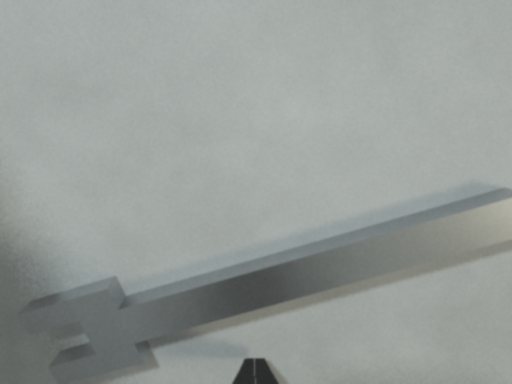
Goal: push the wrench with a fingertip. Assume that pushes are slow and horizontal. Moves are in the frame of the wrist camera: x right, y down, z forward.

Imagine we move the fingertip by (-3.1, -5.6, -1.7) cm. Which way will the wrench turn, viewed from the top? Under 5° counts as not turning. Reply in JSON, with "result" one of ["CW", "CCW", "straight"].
{"result": "CW"}

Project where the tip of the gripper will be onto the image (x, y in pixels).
(174, 237)

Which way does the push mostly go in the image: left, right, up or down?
up

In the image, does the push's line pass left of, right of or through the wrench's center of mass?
Left of it
